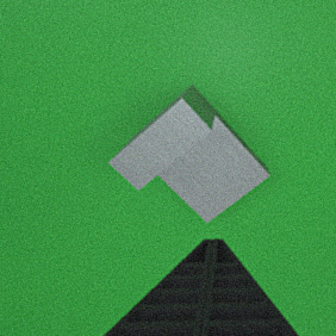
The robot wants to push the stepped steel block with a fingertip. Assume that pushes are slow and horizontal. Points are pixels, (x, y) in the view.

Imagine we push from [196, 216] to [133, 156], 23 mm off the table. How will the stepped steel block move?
It slides, and turns clockwise by about 25° (seen from above).
